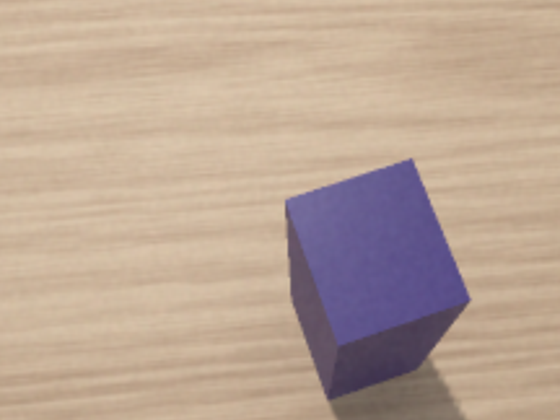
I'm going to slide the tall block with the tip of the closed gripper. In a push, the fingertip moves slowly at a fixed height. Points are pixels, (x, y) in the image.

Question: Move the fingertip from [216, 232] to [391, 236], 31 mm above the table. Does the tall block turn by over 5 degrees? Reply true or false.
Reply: true
